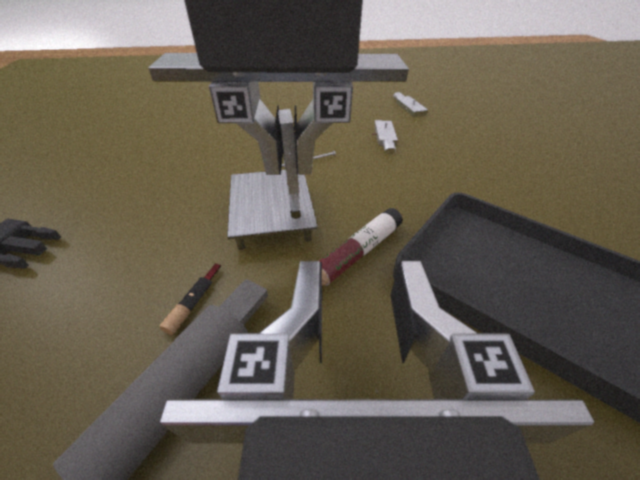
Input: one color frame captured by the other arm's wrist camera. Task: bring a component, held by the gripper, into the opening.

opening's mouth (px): [295, 213]
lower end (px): [295, 206]
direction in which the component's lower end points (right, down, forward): [0.02, 0.73, 0.69]
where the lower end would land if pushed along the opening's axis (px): [295, 212]
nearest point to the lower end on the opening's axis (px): [295, 208]
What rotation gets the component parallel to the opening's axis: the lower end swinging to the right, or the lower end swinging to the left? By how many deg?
left, 1°
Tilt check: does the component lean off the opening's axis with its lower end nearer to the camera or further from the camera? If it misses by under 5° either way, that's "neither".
neither
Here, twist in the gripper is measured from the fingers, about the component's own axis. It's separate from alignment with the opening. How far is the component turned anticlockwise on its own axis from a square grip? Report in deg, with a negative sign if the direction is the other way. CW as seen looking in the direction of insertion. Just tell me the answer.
8
